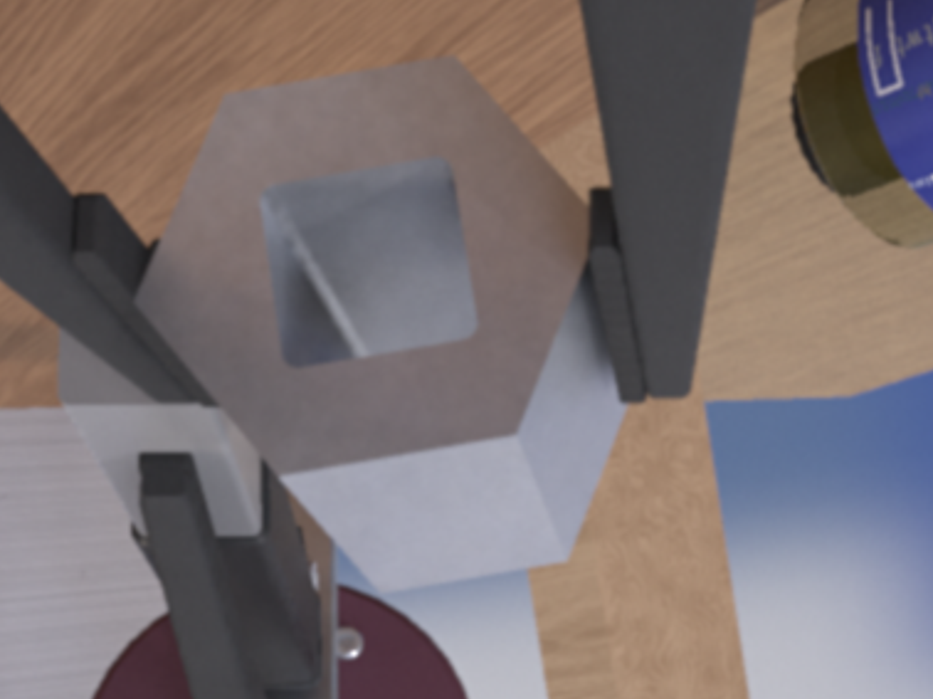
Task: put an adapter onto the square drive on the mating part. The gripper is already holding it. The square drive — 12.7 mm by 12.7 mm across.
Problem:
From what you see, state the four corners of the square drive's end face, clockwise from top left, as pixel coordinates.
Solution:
(59, 264), (212, 266), (213, 405), (58, 405)
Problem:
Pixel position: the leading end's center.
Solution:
(450, 423)
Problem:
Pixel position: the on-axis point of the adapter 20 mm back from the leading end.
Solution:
(405, 334)
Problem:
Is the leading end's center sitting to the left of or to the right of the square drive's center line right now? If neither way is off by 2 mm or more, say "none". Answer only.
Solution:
Right
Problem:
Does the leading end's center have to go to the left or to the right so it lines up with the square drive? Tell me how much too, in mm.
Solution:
23.9 mm left
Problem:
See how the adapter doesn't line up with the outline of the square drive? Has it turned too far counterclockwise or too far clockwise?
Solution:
counterclockwise
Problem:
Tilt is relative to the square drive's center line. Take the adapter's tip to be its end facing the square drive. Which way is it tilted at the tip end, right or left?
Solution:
right
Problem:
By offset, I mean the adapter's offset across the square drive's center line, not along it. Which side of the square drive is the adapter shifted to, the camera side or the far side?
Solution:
The camera side, 14.6 mm.
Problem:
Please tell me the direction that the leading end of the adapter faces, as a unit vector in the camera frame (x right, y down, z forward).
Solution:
[0.02, 0.16, 0.99]
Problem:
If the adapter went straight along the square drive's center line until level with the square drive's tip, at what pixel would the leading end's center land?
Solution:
(450, 439)
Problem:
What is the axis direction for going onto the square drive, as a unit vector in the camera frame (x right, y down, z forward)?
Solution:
[-0.15, 0.18, 0.97]
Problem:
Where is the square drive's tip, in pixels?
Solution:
(136, 334)
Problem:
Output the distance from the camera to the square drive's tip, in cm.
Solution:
16.3 cm
